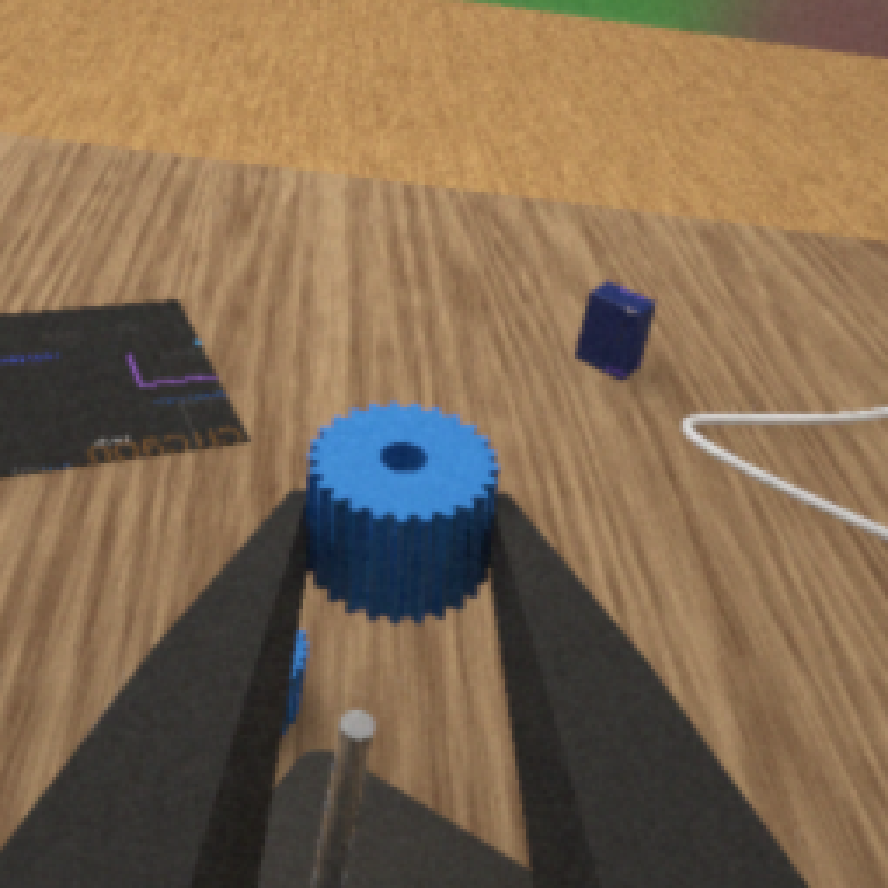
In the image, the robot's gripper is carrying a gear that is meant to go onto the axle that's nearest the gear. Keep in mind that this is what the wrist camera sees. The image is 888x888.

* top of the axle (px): (357, 724)
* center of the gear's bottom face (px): (397, 555)
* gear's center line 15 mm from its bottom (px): (402, 473)
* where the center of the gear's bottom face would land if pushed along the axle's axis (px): (366, 716)
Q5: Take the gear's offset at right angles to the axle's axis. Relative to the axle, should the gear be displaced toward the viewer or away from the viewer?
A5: Toward the viewer
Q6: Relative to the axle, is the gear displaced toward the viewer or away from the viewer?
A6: Away from the viewer
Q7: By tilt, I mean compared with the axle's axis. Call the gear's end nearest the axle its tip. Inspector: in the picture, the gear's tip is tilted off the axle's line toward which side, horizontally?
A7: Right
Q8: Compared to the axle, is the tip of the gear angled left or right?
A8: Right.
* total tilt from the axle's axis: 6 deg
